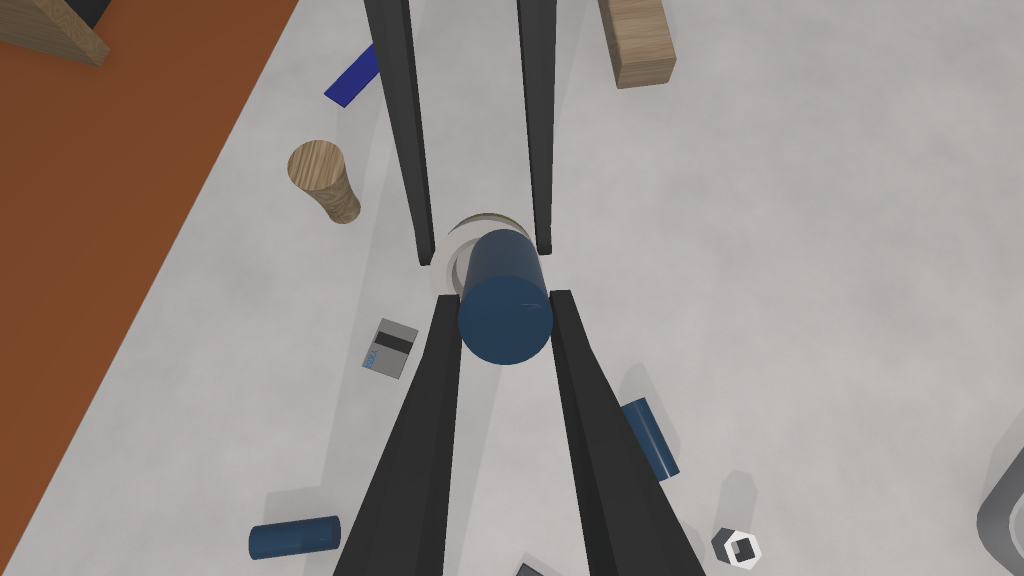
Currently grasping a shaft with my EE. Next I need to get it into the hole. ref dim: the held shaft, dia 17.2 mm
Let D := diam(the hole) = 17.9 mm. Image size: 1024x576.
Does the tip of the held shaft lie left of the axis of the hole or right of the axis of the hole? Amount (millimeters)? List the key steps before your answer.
Tip at (503, 262), hole at (486, 277)
Gap along the axis ≈ 1.0 mm
Pushed straight in, it lands at (503, 262)
Its miss has a component of 17.7 px right
Scale that way ≈ 3.93 px/mm
Offset = 17.7 / 3.93 = 4.5 mm
=> right, 4.5 mm

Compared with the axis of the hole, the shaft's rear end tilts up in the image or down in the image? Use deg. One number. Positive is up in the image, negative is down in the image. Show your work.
Tip at (503, 262)
30 mm back along its center line: (504, 297)
If it were straight, that would be at (504, 283)
The difference has a component of 14.9 px down in the image
At about 4.83 px/mm, that's 14.9 / 4.83 = 3.1 mm
Its rear end leans asin(3.1 / 30) = 6° that way, so its tip points up in the image
=> -6

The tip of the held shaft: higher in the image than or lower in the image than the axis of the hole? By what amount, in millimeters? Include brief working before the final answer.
Tip at (503, 262), hole at (486, 277)
Gap along the axis ≈ 1.0 mm
Pushed straight in, it lands at (503, 262)
Its miss has a component of 15.2 px up in the image
Scale that way ≈ 3.89 px/mm
Offset = 15.2 / 3.89 = 3.9 mm
=> higher, 3.9 mm

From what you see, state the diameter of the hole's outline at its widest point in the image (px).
70 px

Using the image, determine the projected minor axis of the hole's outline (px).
68 px

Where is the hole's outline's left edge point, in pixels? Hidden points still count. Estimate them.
(451, 277)

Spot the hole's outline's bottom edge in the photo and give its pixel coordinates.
(486, 311)
